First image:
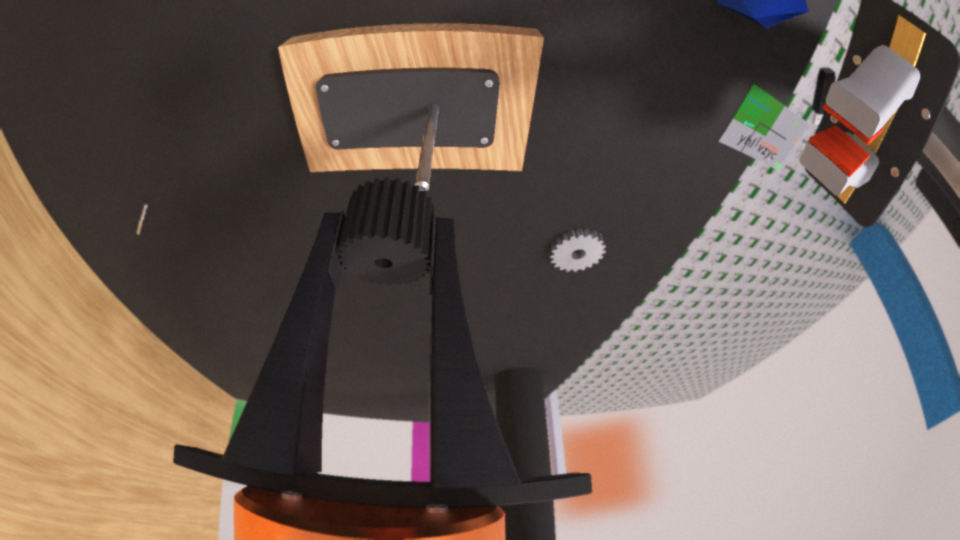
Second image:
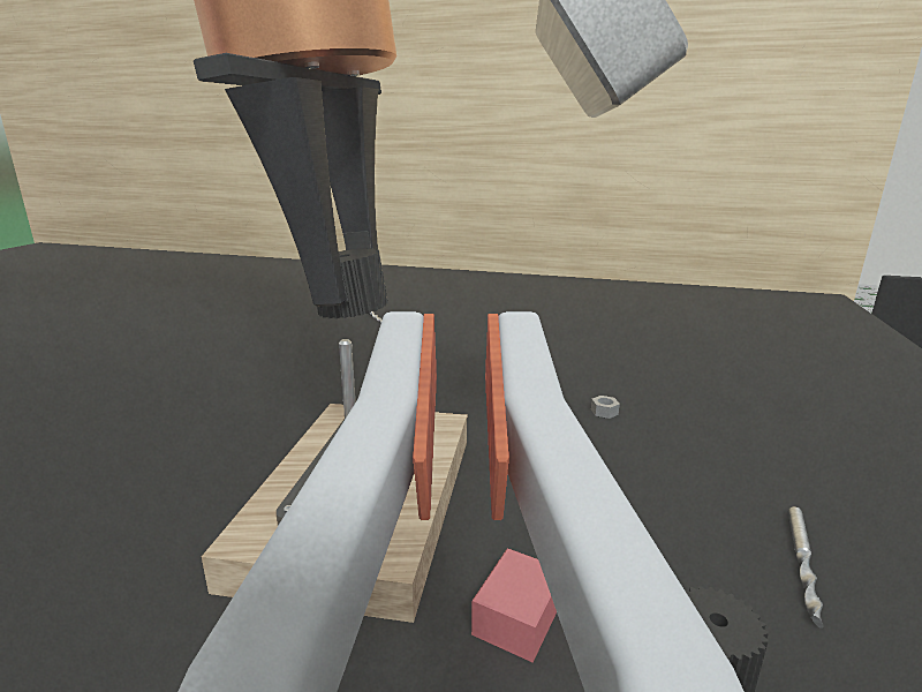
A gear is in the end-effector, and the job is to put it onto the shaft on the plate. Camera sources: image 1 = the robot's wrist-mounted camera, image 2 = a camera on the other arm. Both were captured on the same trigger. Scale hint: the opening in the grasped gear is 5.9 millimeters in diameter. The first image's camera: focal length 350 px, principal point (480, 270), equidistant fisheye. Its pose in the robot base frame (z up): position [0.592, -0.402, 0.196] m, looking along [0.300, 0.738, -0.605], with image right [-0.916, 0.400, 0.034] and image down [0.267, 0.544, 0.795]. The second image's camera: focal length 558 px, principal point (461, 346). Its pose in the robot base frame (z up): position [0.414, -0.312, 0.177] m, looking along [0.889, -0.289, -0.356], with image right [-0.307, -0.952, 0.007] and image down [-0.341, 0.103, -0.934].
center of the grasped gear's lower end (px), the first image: (391, 207)
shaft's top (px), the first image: (421, 188)
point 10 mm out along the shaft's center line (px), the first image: (419, 206)
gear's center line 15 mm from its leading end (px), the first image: (386, 242)
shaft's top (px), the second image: (345, 340)
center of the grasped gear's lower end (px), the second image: (353, 307)
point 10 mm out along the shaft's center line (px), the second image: (343, 317)
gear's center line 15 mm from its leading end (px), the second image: (346, 274)
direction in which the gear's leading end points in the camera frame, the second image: [0.12, 0.93, 0.34]
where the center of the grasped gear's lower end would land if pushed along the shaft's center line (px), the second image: (355, 332)
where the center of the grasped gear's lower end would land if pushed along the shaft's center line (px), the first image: (395, 186)
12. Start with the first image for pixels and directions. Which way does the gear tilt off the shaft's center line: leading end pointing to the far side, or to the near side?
near side
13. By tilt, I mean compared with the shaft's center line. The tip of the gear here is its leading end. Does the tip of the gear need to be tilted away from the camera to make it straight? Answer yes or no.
yes
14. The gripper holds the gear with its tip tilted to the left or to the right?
The tip is tilted to the left.
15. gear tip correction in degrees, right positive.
2
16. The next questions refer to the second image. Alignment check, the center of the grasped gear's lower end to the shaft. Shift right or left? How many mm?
4 mm left
